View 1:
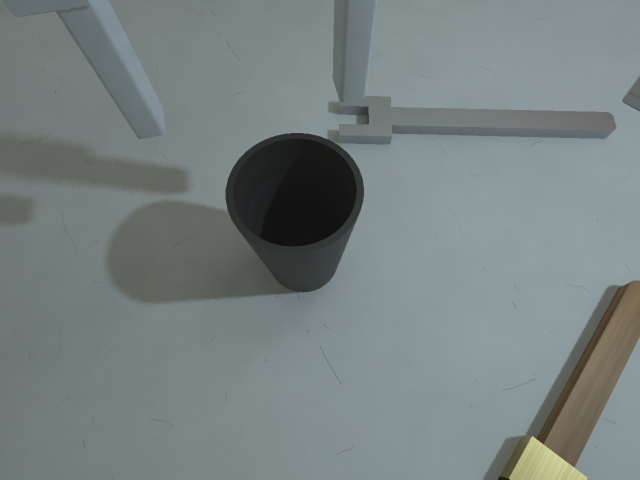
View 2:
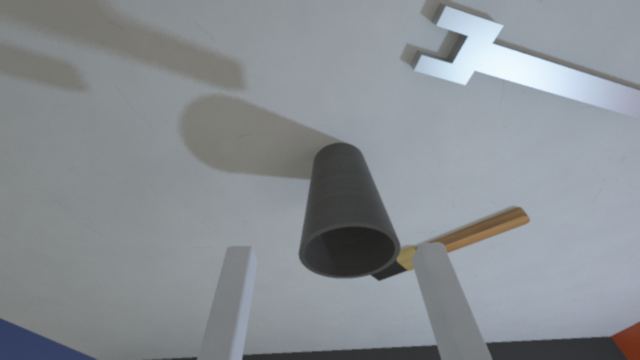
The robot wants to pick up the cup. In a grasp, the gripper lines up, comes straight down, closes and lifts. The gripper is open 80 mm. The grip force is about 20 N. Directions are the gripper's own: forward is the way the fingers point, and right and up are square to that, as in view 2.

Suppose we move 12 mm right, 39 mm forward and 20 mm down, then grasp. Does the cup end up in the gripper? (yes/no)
yes

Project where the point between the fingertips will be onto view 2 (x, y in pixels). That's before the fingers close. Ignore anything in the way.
(347, 216)

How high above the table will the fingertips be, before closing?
75 mm

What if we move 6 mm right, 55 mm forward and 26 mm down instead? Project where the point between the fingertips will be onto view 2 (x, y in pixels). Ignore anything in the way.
(337, 205)

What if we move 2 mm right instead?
(340, 252)

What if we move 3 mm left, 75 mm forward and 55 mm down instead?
(323, 210)

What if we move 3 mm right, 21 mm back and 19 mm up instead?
(347, 271)
